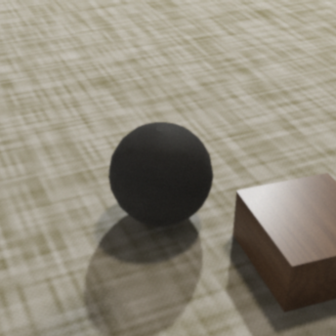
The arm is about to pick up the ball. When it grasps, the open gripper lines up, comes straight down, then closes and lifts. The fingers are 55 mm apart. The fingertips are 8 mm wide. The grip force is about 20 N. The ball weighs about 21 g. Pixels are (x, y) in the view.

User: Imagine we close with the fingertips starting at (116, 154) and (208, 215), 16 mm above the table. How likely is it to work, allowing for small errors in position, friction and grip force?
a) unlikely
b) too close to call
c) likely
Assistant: c
